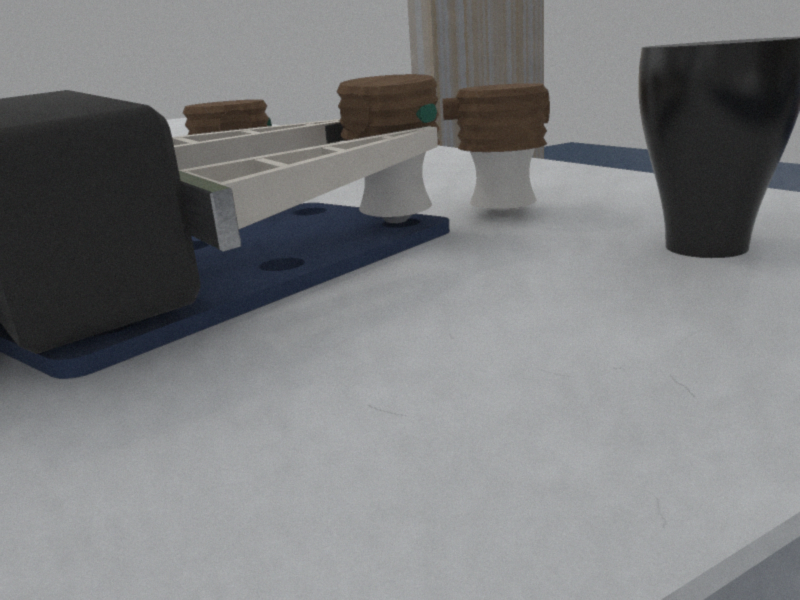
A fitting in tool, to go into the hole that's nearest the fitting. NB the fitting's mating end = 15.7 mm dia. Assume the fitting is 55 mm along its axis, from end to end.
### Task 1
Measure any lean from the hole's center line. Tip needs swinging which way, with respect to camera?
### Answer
Toward the camera.
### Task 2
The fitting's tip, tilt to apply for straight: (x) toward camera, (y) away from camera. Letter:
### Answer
x
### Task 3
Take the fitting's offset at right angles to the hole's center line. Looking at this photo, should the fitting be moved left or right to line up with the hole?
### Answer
It should be moved right.
